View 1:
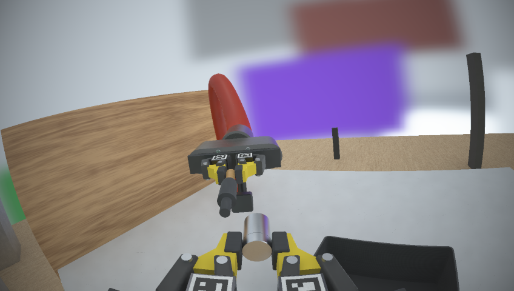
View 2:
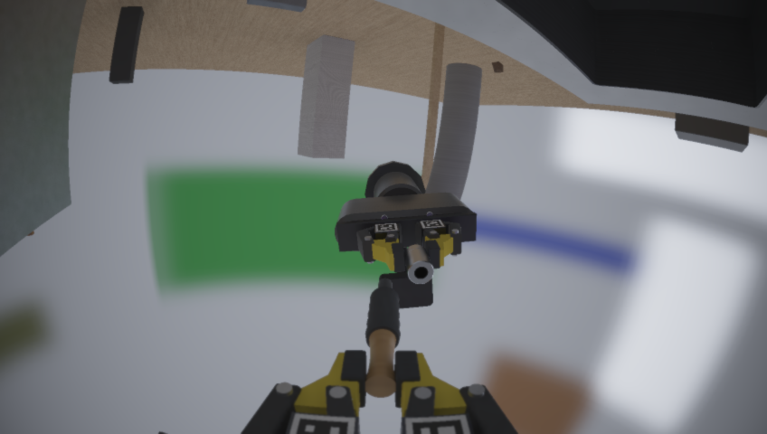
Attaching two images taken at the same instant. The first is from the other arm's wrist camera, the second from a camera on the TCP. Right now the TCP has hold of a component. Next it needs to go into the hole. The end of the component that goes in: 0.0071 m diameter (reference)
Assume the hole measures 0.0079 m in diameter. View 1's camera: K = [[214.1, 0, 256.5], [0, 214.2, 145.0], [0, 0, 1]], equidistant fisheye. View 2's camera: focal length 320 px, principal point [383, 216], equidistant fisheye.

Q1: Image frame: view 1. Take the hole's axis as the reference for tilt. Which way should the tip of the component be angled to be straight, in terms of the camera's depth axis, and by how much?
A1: Away from the camera, 4°
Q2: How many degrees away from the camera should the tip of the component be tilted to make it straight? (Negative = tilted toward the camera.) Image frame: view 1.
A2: 4°
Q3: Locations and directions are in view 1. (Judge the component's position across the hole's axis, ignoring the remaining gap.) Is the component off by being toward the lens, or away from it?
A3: Away from the lens, 5 mm.
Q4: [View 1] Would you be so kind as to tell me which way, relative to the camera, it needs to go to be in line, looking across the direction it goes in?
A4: Toward the camera
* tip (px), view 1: [224, 213]
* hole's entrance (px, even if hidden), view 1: [256, 223]
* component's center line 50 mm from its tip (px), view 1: [229, 183]
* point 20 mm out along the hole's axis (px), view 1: [256, 205]
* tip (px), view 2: [385, 284]
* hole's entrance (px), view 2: [421, 272]
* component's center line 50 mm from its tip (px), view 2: [382, 341]
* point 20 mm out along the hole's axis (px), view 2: [426, 291]
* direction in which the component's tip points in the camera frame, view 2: [0.02, -0.24, 0.97]
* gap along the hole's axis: 13 mm
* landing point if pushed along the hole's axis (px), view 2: [384, 272]
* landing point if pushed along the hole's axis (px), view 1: [221, 225]
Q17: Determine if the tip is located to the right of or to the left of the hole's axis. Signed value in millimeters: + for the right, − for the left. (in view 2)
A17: -20
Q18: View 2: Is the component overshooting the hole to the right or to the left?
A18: left
